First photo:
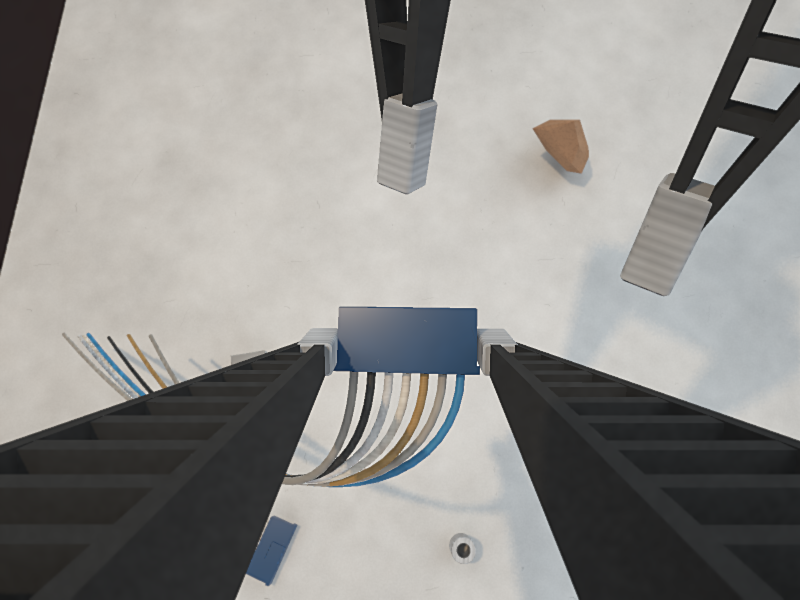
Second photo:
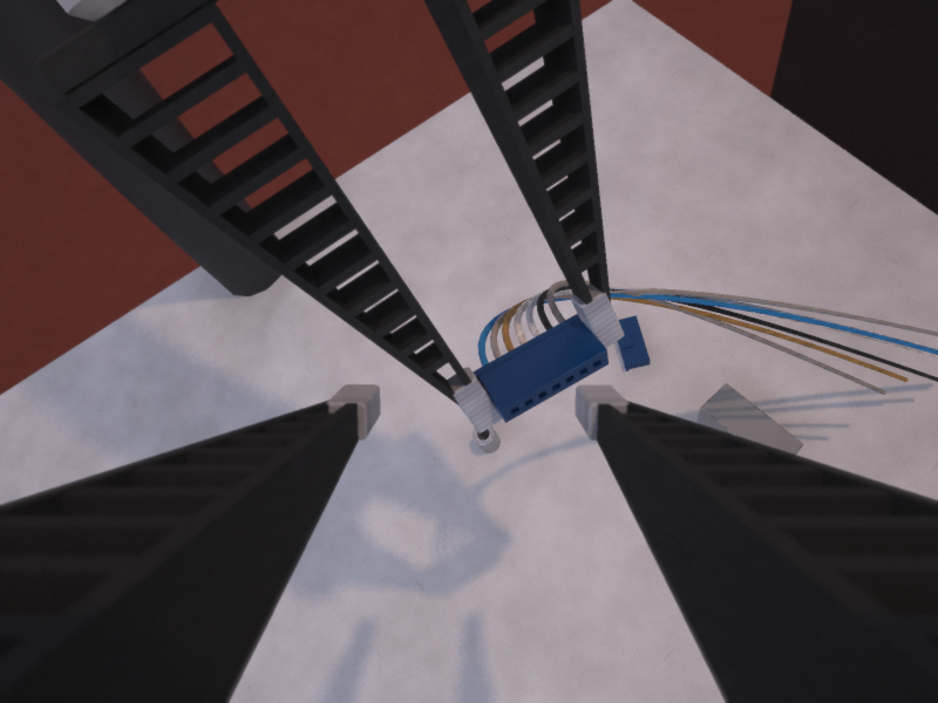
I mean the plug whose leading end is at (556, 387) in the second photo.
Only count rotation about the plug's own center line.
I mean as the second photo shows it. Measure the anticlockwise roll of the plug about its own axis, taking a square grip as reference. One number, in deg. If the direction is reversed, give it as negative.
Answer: -6
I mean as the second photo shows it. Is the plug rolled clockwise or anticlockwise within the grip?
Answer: Clockwise
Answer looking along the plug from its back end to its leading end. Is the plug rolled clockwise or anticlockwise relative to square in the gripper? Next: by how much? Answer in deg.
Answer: 6° anticlockwise
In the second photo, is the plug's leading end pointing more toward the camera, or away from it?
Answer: Toward
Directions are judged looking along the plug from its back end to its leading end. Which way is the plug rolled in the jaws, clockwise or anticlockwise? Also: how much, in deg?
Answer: 6° anticlockwise
